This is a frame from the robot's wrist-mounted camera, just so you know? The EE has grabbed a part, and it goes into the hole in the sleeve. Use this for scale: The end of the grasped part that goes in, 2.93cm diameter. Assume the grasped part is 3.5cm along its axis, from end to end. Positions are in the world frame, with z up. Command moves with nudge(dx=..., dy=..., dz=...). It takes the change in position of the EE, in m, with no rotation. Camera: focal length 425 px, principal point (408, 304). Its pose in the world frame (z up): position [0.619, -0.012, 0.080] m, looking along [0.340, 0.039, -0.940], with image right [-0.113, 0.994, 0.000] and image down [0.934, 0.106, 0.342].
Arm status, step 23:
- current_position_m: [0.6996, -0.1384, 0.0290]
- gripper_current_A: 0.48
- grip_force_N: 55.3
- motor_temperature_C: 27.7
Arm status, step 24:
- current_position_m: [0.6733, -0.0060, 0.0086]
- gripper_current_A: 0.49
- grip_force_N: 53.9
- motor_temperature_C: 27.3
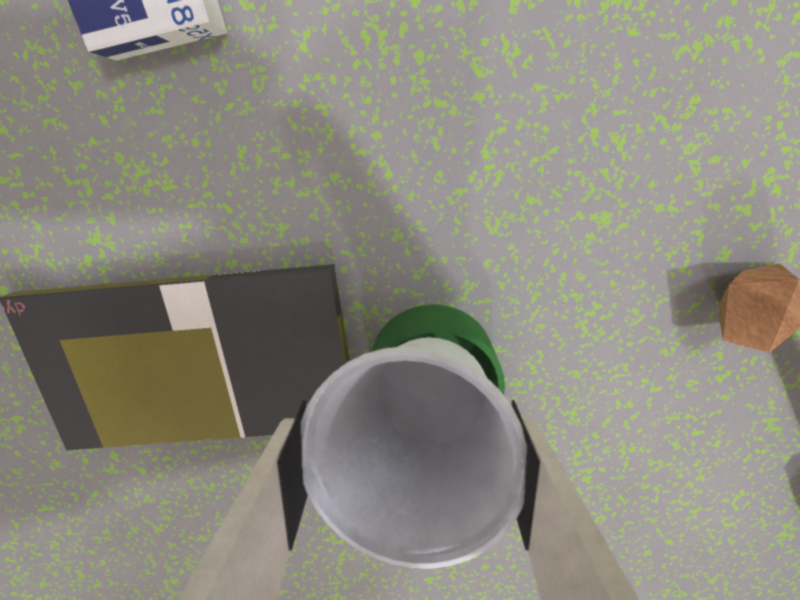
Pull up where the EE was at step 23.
[0.6996, -0.1384, 0.0290]

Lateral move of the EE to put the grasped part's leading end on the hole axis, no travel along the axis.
nudge(dx=0.0016, dy=0.0015, dz=0.0000)
